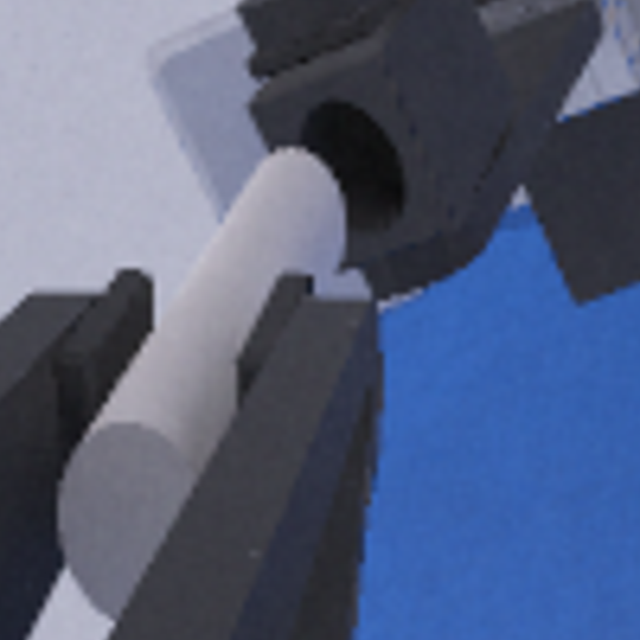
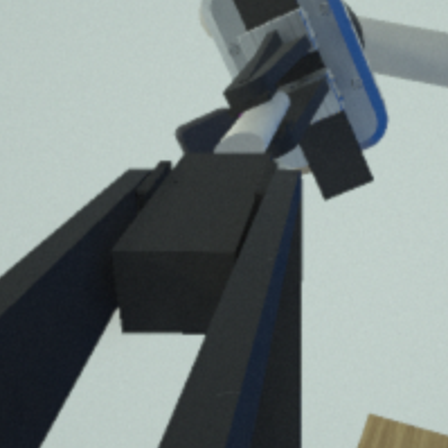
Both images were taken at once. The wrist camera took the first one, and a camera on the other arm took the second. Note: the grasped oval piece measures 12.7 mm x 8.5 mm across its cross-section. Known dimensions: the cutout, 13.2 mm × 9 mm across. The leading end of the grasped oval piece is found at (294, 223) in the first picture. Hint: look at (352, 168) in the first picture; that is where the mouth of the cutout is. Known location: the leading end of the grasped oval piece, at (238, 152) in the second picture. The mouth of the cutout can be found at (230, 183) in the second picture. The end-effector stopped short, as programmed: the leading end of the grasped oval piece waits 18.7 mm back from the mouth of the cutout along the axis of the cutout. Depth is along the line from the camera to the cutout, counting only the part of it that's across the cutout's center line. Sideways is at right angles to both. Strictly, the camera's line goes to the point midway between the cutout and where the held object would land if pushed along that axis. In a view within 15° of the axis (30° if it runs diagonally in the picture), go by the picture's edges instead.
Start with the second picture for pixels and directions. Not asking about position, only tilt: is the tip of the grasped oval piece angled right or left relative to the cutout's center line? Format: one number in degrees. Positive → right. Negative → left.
-2
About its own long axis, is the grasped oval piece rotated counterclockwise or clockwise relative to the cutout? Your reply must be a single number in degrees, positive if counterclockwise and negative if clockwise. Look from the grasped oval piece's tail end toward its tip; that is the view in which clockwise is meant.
-23
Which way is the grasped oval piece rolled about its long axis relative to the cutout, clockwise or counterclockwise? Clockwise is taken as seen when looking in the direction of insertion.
clockwise
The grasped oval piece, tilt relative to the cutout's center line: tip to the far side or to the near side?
near side
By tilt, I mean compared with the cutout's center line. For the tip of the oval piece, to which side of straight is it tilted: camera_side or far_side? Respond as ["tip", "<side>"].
["tip", "camera_side"]
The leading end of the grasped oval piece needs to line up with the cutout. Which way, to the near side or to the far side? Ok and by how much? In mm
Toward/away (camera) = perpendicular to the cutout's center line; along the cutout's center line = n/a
0.3 mm to the far side
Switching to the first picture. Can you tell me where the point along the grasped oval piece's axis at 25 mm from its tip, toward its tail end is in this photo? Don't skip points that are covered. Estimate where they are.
(241, 322)
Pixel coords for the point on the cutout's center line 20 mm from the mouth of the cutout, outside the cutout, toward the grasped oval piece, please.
(308, 236)
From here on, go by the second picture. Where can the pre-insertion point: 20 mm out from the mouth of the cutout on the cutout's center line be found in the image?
(245, 154)
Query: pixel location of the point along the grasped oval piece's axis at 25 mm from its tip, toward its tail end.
(254, 129)
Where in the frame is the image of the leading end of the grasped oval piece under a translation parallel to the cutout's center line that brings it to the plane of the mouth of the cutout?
(224, 179)
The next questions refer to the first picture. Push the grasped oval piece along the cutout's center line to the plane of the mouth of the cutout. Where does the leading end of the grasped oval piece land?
(337, 160)
